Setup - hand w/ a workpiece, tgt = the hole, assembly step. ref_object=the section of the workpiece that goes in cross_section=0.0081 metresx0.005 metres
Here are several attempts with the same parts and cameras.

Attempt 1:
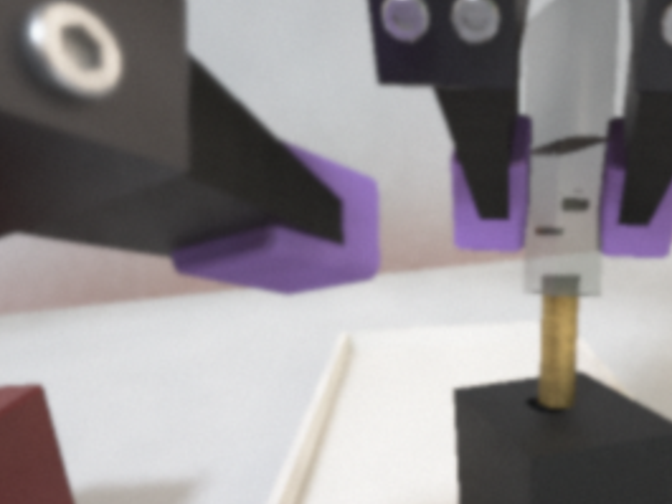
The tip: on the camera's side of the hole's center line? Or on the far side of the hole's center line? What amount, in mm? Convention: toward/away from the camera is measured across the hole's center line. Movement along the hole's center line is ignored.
camera's side, 4.3 mm
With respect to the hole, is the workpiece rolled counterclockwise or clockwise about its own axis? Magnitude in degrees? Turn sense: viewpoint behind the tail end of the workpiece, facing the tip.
clockwise, 3°
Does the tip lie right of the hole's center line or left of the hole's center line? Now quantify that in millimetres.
right, 1.8 mm
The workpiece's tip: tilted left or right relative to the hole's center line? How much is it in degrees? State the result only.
left, 2°
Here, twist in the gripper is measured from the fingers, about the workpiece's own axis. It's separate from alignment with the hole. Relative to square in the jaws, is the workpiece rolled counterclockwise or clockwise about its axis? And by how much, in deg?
counterclockwise, 22°
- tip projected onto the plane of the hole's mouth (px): [556, 412]

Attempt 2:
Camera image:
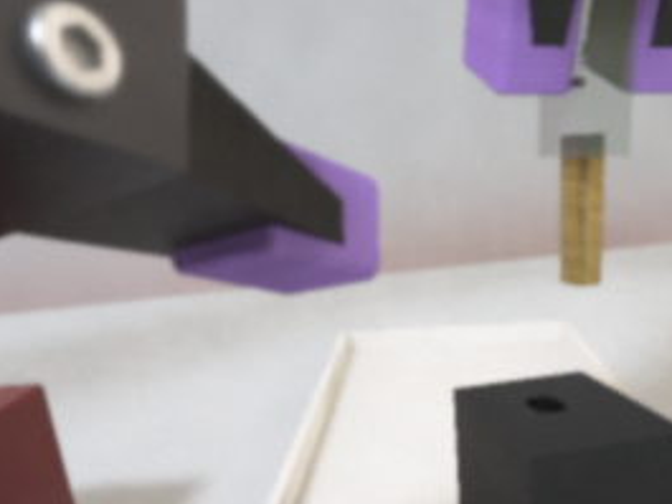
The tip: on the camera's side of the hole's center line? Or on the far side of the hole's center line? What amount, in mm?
camera's side, 6.4 mm
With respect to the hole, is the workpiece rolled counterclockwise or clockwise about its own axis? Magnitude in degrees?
0°
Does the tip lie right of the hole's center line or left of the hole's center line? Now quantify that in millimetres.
right, 5.5 mm
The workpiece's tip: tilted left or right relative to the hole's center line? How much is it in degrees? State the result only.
0°
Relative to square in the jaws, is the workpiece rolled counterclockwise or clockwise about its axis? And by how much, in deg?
0°
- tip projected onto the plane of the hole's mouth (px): [577, 417]

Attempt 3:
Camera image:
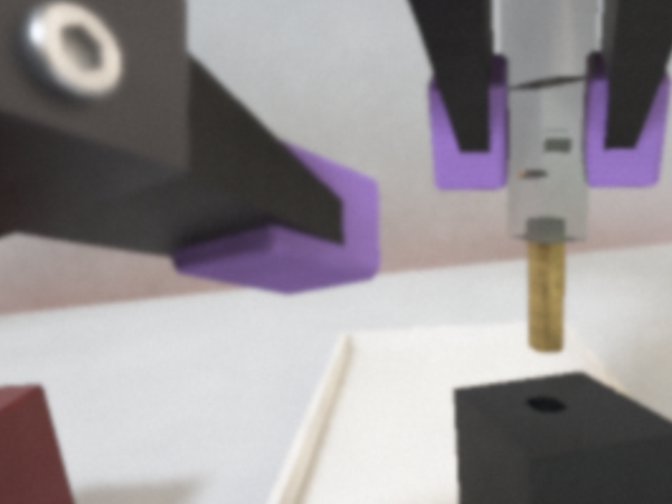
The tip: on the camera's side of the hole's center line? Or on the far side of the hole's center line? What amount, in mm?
far side, 0.1 mm
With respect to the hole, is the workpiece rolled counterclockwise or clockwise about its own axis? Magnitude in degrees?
0°
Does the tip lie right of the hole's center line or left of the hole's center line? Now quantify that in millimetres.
0.0 mm
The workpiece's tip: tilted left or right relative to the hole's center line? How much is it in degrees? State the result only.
0°
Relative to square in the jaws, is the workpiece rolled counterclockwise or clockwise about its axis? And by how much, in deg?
counterclockwise, 23°
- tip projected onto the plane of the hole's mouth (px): [545, 404]
